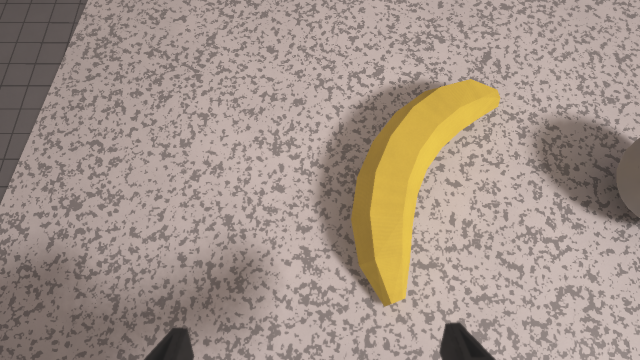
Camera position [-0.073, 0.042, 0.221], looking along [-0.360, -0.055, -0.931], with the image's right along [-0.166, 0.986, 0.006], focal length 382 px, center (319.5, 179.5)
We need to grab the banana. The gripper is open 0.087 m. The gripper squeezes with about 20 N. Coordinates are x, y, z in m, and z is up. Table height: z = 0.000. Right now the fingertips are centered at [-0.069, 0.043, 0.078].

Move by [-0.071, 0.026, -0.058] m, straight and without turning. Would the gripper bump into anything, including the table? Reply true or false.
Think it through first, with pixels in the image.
Path of the gripper's tip: [317, 339] to [385, 208]
Height above the table: 0.078 m to 0.020 m
Nothing is in the way.
Answer: false
